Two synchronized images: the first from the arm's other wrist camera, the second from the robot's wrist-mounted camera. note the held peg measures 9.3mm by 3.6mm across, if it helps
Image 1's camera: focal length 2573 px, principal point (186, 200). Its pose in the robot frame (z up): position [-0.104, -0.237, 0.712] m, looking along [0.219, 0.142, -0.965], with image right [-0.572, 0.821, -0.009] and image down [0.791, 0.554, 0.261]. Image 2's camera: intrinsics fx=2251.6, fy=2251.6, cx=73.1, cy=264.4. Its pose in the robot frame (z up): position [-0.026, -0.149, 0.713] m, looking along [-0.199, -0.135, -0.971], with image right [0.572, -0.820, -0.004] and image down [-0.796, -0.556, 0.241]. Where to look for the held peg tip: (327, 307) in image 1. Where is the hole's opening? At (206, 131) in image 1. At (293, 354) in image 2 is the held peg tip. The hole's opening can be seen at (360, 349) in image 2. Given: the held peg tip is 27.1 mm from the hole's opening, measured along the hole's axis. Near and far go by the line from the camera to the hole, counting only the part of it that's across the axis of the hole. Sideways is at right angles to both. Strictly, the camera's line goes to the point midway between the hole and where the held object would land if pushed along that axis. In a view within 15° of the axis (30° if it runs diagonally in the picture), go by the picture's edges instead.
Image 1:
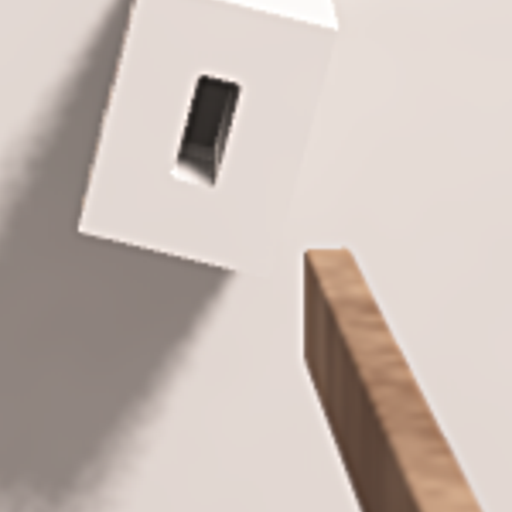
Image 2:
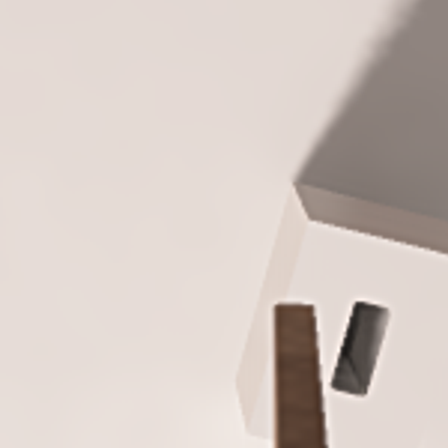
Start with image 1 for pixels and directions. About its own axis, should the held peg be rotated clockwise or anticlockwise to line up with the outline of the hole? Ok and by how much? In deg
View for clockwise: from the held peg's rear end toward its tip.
clockwise, 15°
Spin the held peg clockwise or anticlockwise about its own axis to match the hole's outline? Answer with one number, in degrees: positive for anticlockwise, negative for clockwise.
-15
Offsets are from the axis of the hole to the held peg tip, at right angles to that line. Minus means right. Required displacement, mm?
9 mm
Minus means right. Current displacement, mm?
-9 mm
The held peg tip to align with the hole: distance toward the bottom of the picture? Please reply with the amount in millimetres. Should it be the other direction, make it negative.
-7
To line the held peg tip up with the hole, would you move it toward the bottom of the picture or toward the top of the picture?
up
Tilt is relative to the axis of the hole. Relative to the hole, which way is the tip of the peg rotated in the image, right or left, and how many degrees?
Left, 4 degrees
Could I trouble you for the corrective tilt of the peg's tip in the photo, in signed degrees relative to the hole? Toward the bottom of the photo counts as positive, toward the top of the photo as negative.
-2°
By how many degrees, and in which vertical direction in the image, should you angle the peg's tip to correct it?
2° up
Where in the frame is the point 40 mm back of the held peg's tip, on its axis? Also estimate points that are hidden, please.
(403, 481)
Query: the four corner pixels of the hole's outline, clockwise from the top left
(198, 73), (242, 84), (214, 188), (171, 177)
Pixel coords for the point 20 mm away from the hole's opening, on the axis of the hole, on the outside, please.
(206, 191)
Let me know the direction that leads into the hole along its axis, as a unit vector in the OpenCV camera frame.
[0.01, -0.26, 0.97]
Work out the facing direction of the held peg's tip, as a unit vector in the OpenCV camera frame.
[-0.06, -0.23, 0.97]
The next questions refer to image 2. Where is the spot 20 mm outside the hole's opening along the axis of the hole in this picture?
(386, 409)
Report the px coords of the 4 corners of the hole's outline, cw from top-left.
(355, 299), (392, 309), (365, 397), (328, 388)
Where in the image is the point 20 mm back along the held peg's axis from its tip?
(298, 434)
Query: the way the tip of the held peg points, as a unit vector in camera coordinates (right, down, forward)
[0.08, -0.27, 0.96]
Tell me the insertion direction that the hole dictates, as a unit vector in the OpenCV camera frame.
[0.00, -0.24, 0.97]
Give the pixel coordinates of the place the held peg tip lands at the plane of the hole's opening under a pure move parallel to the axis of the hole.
(268, 278)
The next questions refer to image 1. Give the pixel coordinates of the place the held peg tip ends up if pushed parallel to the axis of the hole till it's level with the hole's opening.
(314, 213)
